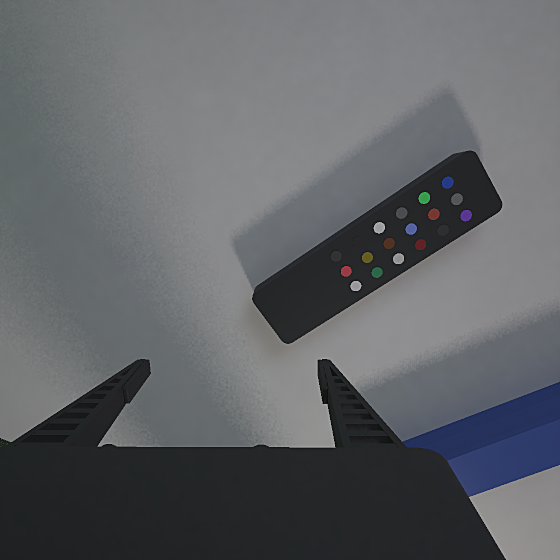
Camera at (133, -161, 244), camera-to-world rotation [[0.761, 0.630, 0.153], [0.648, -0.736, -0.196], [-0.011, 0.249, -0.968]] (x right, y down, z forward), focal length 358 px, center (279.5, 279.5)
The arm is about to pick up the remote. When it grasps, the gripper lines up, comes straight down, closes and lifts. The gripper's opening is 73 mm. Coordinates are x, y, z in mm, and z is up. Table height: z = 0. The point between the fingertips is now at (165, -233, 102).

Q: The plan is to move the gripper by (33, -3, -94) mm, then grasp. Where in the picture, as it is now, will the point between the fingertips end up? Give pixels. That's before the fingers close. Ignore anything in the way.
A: (285, 332)

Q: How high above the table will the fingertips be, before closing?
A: 8 mm

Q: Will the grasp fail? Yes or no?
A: Yes
